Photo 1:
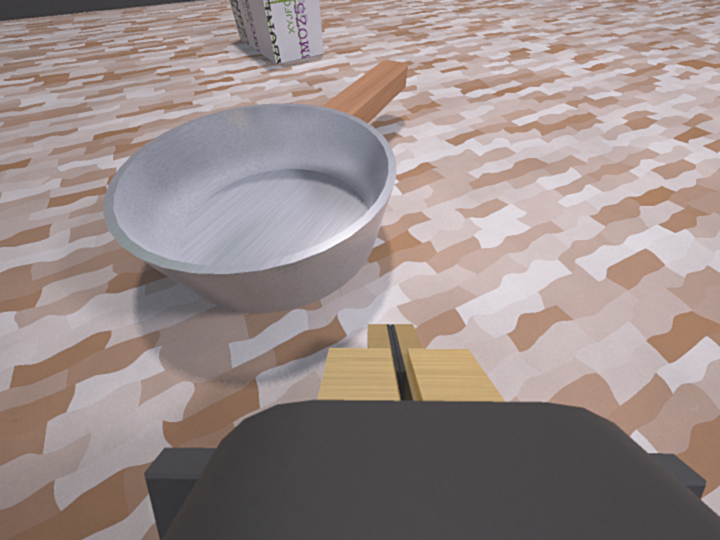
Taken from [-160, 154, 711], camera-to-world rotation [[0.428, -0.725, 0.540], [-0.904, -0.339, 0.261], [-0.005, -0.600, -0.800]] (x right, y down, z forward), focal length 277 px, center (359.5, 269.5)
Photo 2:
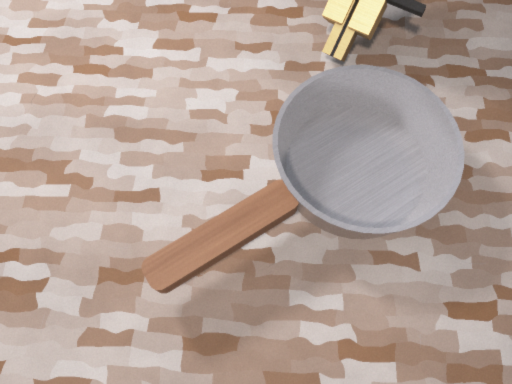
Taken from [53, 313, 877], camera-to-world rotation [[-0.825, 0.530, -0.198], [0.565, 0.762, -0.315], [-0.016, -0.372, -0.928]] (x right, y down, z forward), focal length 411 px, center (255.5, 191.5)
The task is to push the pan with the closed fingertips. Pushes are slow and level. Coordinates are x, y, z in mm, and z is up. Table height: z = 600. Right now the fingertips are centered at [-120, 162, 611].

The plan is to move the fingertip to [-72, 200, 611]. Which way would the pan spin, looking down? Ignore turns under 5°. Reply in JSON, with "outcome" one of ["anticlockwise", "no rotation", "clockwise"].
{"outcome": "anticlockwise"}
